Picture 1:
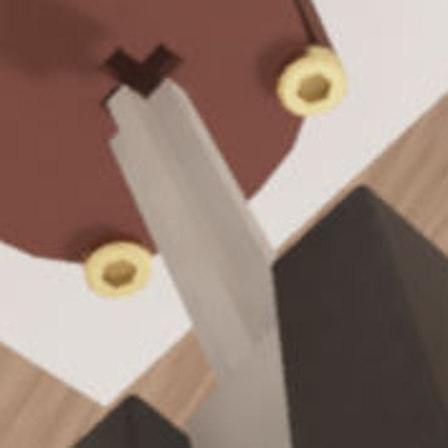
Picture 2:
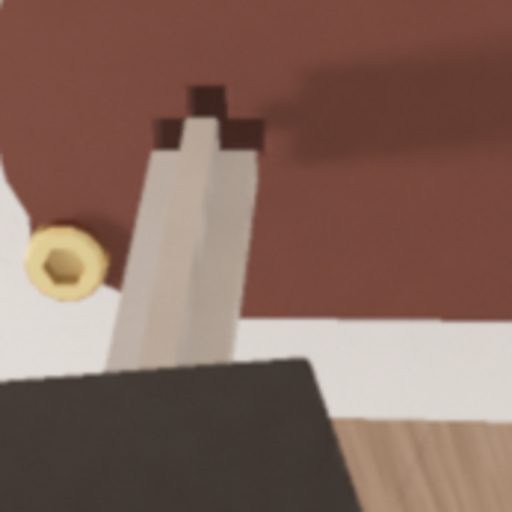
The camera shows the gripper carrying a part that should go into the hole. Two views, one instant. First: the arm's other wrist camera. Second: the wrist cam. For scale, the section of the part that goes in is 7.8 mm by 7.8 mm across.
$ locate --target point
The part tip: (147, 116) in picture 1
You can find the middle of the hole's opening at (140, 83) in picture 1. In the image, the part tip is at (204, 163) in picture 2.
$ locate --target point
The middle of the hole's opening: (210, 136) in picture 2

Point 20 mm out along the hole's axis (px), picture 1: (173, 213)
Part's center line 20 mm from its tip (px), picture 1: (205, 233)
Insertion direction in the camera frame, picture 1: [-0.15, -0.44, 0.89]
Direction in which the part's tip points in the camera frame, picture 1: [-0.24, -0.34, 0.91]
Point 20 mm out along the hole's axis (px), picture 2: (183, 251)
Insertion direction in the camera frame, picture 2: [0.20, -0.32, 0.92]
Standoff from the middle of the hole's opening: 5 mm
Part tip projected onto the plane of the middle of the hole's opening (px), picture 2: (211, 134)
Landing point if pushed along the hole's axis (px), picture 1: (138, 84)

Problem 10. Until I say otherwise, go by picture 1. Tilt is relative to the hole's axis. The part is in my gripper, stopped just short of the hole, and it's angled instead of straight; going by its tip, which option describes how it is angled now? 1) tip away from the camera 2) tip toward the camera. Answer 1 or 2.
1

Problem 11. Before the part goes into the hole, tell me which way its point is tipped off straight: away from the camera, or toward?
Away

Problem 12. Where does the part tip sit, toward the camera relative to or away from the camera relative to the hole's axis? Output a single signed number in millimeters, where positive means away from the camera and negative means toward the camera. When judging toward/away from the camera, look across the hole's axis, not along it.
0

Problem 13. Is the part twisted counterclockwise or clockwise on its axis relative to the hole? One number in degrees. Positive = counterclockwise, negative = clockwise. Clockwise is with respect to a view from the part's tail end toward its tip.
0

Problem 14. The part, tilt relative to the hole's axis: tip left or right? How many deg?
7 deg left

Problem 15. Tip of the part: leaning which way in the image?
Left
